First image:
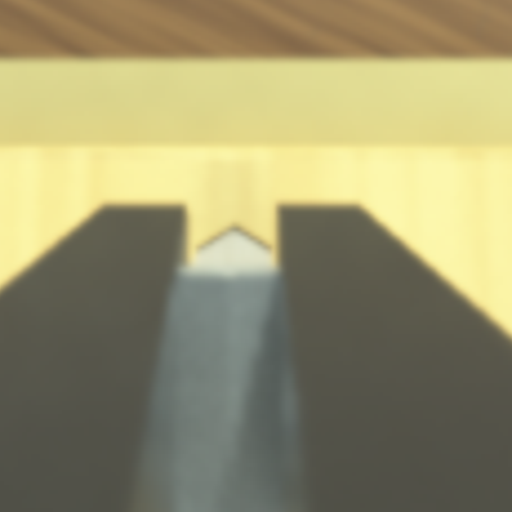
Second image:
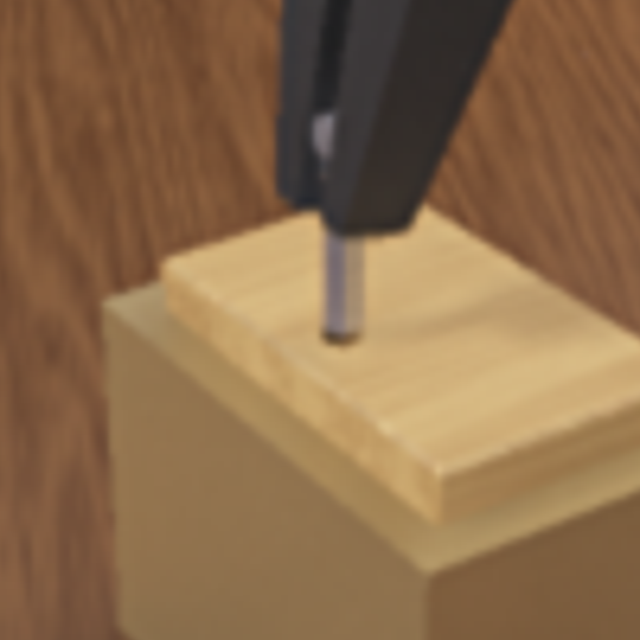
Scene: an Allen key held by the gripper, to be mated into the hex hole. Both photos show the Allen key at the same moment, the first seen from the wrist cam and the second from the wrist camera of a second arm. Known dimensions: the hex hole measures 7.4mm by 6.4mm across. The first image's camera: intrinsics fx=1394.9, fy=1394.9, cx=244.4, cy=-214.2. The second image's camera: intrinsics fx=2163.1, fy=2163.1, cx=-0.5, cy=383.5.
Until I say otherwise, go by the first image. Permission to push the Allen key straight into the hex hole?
Yes. It's lined up and straight, so push it straight in.
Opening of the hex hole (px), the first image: (234, 269)
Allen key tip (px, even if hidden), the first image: (233, 273)
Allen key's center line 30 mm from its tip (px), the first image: (230, 322)
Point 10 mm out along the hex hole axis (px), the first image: (233, 282)
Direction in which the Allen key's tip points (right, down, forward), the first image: [0.00, 0.24, 0.97]
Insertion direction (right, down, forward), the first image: [0.00, 0.24, 0.97]
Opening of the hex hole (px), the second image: (341, 336)
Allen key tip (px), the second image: (342, 325)
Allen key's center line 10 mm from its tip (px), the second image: (343, 270)
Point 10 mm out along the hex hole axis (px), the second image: (342, 281)
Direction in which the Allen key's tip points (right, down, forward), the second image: [0.07, 0.85, 0.53]
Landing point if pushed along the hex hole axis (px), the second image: (342, 336)
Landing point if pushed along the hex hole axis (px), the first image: (234, 271)
